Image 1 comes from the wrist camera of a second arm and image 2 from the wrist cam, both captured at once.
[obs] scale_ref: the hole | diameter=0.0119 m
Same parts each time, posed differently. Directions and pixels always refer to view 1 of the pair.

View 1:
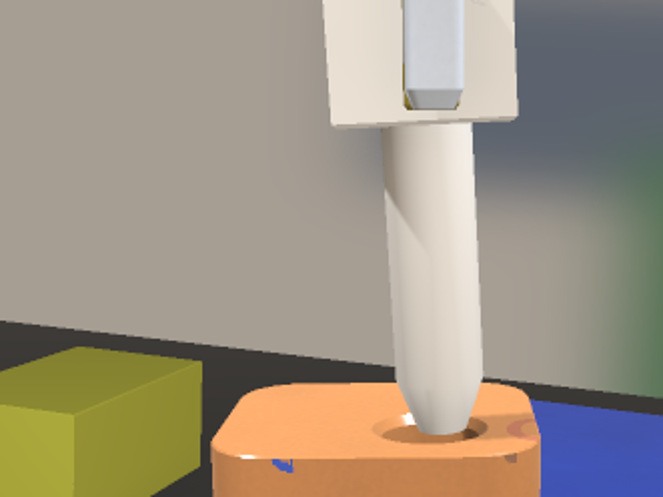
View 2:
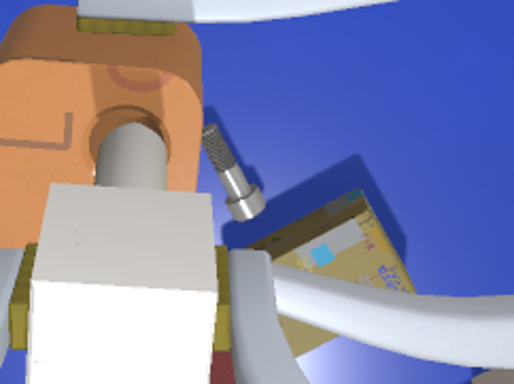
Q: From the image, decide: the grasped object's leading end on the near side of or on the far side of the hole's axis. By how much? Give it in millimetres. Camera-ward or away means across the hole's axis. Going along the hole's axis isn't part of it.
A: Near side, 1 mm

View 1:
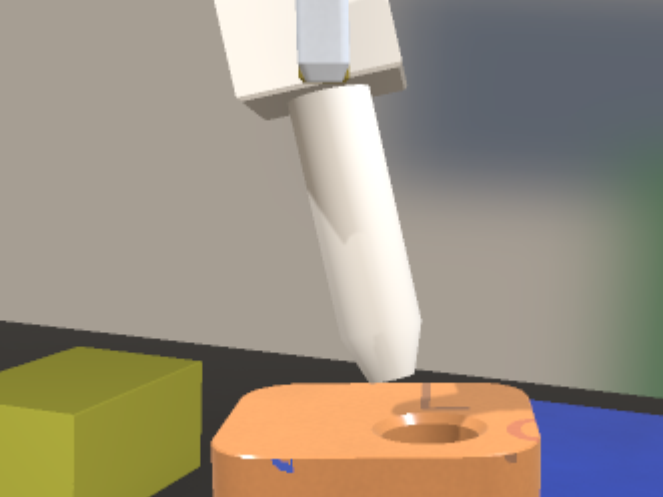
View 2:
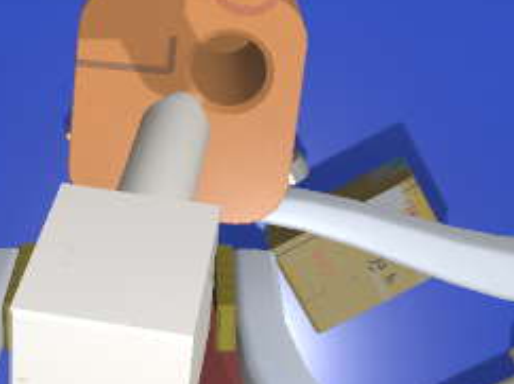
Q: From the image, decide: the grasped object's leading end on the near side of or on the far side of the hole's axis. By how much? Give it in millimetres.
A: Far side, 7 mm

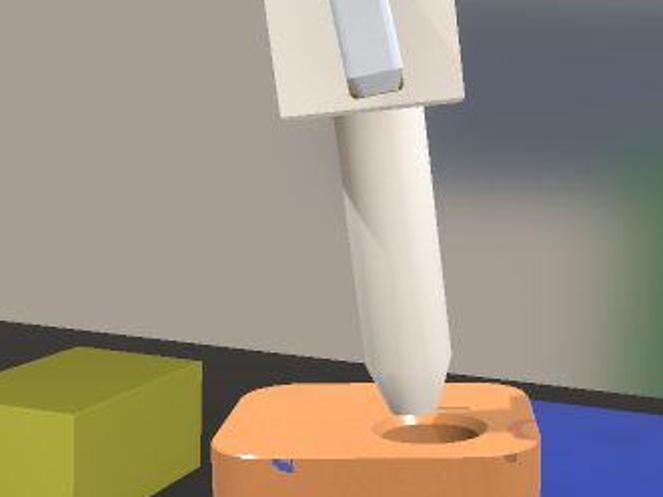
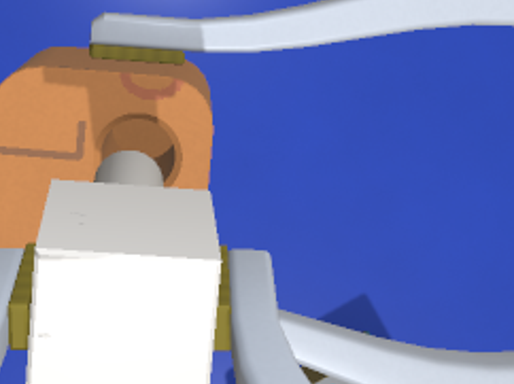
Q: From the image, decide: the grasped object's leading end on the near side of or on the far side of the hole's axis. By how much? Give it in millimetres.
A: Far side, 1 mm

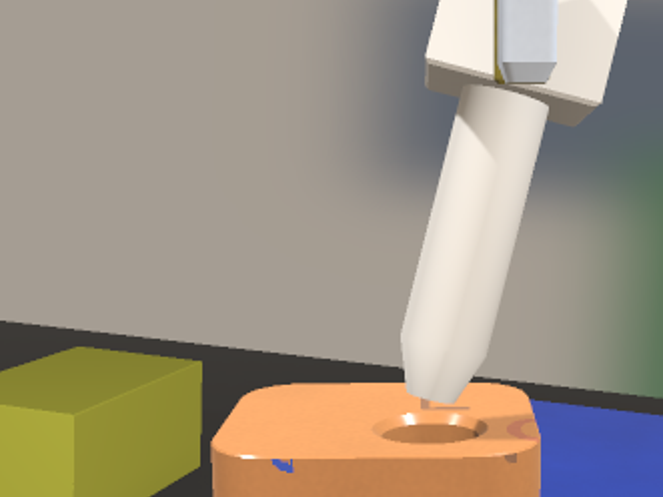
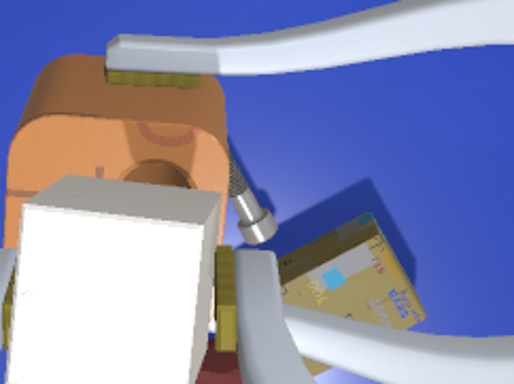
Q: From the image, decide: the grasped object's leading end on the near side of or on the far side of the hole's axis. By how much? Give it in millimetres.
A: Near side, 3 mm

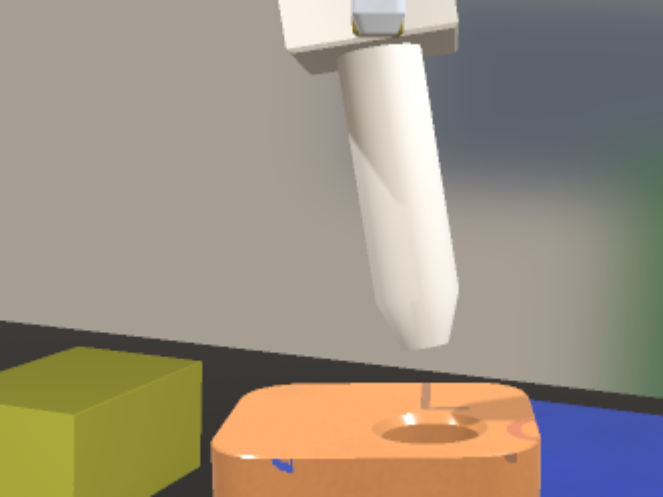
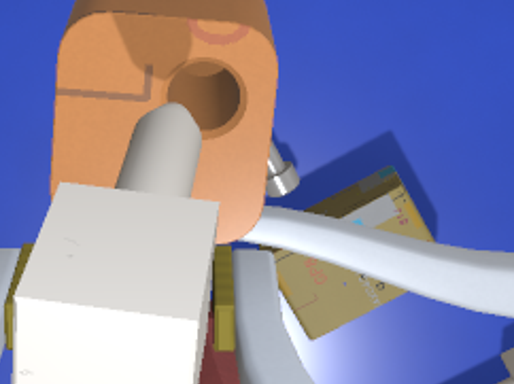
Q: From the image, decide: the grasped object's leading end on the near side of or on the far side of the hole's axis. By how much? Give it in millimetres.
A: Far side, 5 mm
